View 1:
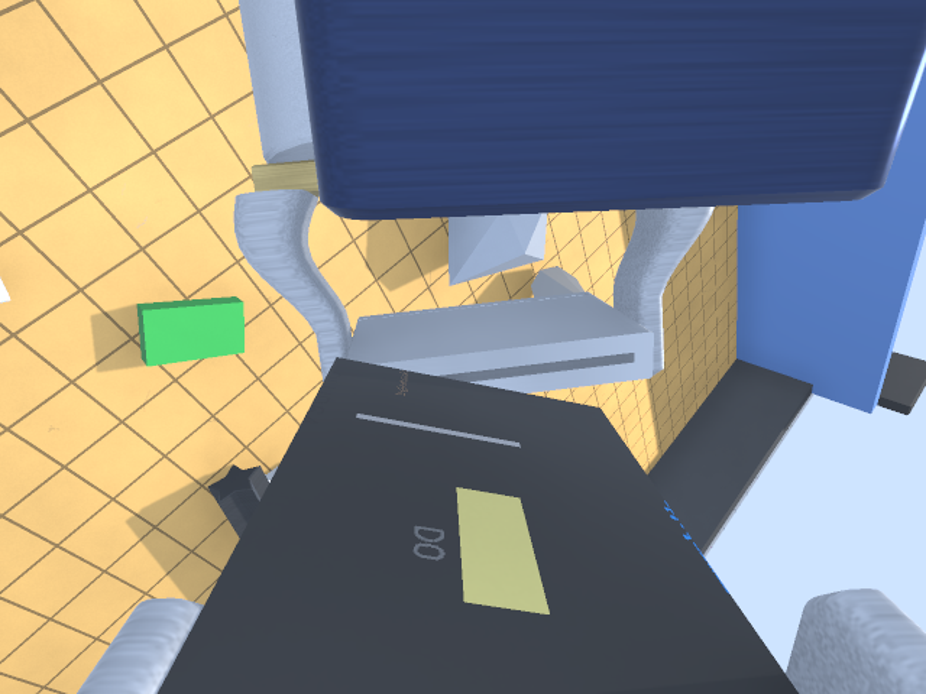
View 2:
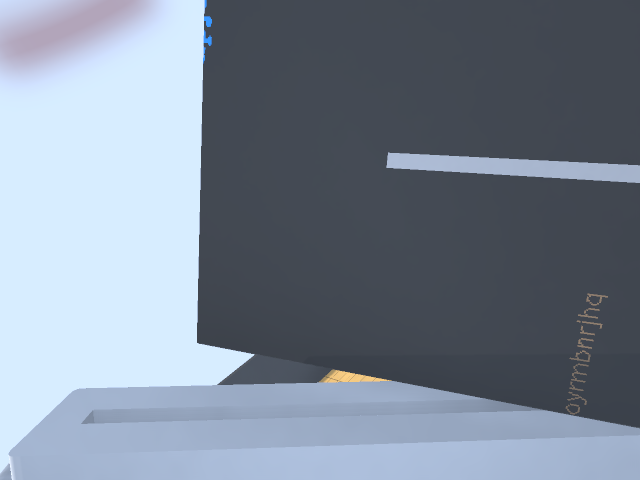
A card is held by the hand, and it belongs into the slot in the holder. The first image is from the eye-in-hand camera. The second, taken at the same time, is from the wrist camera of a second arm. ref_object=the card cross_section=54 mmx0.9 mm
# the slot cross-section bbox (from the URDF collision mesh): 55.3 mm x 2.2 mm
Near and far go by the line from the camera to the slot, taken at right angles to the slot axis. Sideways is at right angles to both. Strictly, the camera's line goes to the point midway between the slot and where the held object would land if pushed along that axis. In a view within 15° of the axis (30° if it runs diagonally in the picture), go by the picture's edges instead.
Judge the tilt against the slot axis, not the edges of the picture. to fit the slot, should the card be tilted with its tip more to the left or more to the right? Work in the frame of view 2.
right
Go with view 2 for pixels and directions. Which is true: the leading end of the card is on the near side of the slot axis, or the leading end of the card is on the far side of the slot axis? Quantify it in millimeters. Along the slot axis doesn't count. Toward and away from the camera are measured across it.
2.9 mm to the far side
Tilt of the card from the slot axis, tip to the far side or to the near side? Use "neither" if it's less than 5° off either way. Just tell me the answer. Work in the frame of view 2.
neither
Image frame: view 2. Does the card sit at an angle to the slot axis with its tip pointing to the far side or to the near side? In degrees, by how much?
1° to the near side
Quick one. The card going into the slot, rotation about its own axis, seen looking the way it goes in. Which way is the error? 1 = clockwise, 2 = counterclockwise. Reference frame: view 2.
1
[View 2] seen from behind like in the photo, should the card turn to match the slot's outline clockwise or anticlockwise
anticlockwise
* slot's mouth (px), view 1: [502, 373]
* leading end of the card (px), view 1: [471, 384]
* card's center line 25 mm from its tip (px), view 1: [481, 446]
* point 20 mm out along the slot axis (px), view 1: [524, 415]
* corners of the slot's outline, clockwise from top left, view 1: [366, 384], [633, 352], [633, 362], [368, 394]
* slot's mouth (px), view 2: [363, 408]
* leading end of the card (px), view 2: [426, 386]
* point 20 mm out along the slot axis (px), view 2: [370, 215]
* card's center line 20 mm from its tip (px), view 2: [450, 197]
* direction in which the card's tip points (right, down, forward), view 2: [-0.07, 0.99, 0.15]
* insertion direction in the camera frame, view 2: [-0.01, 0.99, 0.16]
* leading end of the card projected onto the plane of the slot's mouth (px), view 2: [425, 401]
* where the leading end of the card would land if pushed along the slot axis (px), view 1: [469, 381]
